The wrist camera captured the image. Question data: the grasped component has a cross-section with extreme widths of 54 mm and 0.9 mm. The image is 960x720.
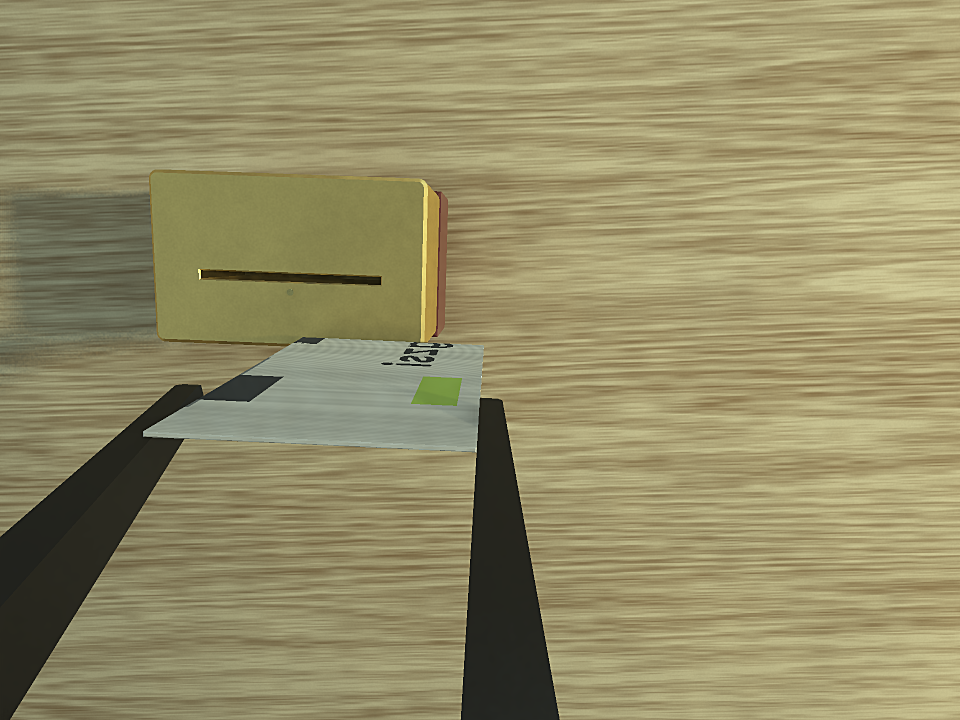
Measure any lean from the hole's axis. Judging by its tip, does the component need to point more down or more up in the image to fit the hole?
down

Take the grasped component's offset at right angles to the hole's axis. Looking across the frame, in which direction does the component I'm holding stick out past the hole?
To the right.

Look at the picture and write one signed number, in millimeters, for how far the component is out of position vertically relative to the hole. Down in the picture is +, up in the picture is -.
+18.9 mm

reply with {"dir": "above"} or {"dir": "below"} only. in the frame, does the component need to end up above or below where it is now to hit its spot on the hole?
{"dir": "above"}

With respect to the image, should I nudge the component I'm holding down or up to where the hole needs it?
up
